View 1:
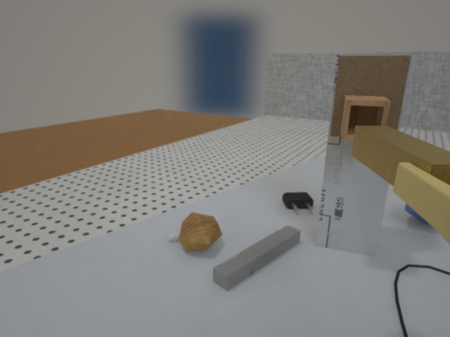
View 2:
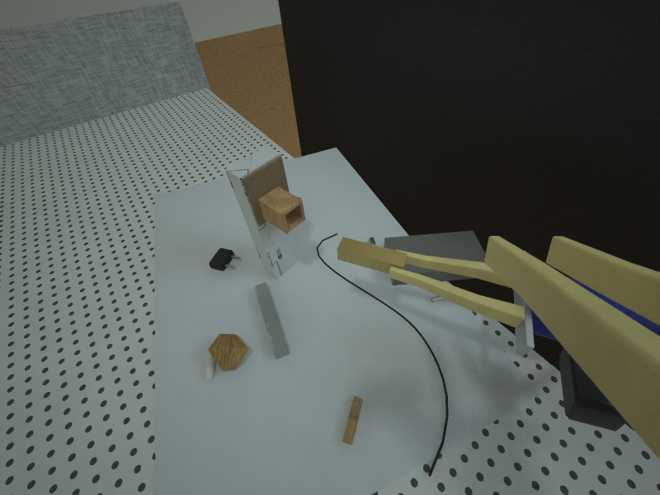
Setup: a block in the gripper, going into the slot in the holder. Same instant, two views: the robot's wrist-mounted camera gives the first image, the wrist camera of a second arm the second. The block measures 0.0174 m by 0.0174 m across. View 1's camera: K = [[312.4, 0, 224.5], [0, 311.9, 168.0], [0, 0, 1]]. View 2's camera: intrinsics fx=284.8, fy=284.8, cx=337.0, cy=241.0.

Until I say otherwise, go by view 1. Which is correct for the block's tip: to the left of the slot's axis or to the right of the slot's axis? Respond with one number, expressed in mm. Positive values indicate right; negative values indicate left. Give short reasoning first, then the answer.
Tip at [368, 140], slot at [365, 121]
Gap along the axis ≈ 72.0 mm
Pushed straight in, it lands at [361, 121]
Its miss has a component of 3.8 px left
Scale that way ≈ 1.39 px/mm
Offset = 3.8 / 1.39 = 2.7 mm
=> -2.7

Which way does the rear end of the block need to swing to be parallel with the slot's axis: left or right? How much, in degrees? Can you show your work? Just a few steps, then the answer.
Tip at [368, 140]
30 mm back along its center line: [395, 155]
If it were straight, that would be at [372, 153]
The difference has a component of 23.8 px right
At about 2.29 px/mm, that's 23.8 / 2.29 = 10.4 mm
Its rear end leans asin(10.4 / 30) = 20° that way, so its tip points left
=> Left, 20°

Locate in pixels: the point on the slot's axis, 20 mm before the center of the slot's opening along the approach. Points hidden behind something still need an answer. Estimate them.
[366, 125]

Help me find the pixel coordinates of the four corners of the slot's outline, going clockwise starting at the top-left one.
[350, 105], [384, 106], [379, 137], [346, 134]

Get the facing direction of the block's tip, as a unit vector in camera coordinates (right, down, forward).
[-0.01, -0.33, 0.94]

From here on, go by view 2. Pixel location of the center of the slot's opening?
[294, 217]

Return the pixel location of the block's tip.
[340, 248]

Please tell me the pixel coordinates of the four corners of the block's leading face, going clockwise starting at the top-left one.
[342, 236], [342, 247], [337, 259], [337, 249]

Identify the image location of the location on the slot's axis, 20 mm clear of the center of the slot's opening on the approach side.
[306, 224]

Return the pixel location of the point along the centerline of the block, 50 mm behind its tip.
[386, 260]

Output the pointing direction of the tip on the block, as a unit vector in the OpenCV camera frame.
[-0.94, -0.25, 0.24]

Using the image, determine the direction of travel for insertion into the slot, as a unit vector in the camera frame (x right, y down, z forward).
[-0.76, -0.47, 0.45]

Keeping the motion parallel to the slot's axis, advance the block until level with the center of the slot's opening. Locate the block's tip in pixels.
[292, 218]
